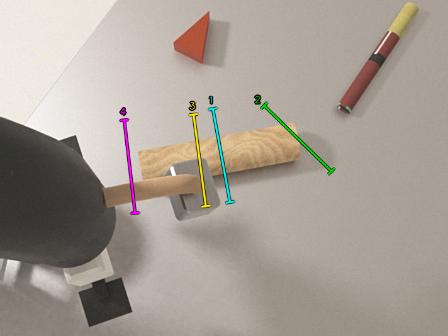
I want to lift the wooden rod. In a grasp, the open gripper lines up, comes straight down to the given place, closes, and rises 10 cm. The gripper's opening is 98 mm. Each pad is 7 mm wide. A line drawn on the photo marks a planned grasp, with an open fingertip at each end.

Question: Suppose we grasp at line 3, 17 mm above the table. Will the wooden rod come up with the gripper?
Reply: Yes.
